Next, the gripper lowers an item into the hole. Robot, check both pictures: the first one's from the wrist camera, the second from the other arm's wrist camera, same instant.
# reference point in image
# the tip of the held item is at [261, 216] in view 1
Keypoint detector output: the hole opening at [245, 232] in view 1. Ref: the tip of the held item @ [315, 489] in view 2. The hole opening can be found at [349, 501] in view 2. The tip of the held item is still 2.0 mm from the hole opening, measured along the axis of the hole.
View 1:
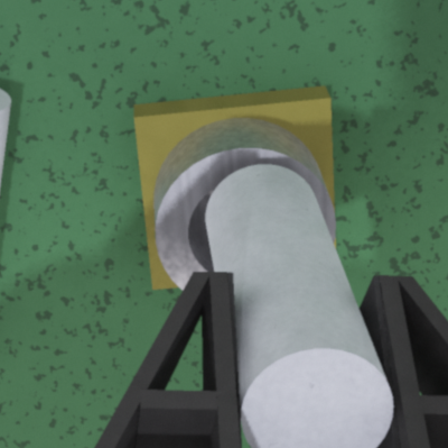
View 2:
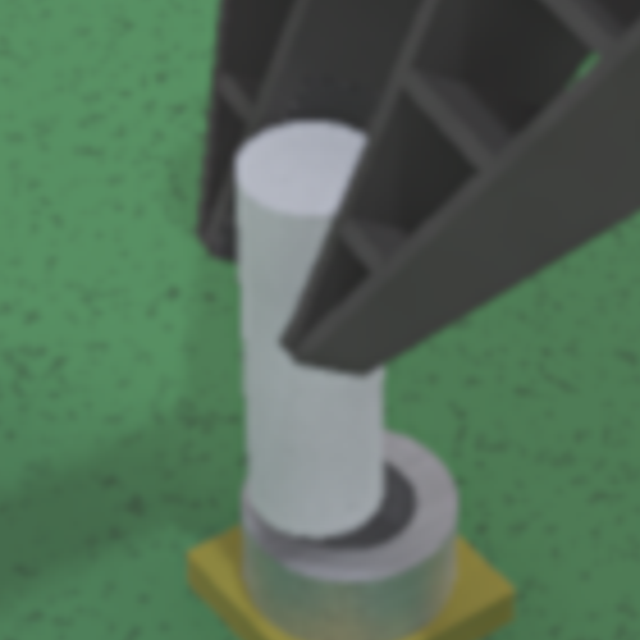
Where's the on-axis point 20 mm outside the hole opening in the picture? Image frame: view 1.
[260, 305]
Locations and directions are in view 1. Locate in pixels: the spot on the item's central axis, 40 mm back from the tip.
[310, 391]
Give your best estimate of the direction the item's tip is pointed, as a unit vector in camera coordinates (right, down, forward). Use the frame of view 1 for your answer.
[0.00, -0.43, 0.90]
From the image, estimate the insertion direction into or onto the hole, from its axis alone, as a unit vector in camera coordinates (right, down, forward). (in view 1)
[0.02, -0.41, 0.91]
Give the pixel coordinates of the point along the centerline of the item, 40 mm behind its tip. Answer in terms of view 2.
[311, 198]
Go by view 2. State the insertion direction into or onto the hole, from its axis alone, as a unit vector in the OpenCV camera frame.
[-0.02, 0.64, 0.77]
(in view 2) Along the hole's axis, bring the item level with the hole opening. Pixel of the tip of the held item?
[315, 502]
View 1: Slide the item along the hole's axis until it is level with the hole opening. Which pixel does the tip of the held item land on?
[260, 209]
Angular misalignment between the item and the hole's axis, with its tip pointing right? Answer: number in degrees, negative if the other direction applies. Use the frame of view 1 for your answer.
-1
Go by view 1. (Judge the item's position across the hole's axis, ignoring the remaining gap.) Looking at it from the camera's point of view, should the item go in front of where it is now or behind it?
behind
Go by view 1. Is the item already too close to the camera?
Yes
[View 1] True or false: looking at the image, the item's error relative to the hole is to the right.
True
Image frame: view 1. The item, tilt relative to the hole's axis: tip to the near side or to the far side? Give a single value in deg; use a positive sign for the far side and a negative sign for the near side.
-1
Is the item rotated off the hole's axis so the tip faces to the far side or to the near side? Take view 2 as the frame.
near side
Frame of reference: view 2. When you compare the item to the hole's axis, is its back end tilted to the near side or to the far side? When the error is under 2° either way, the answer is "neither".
neither
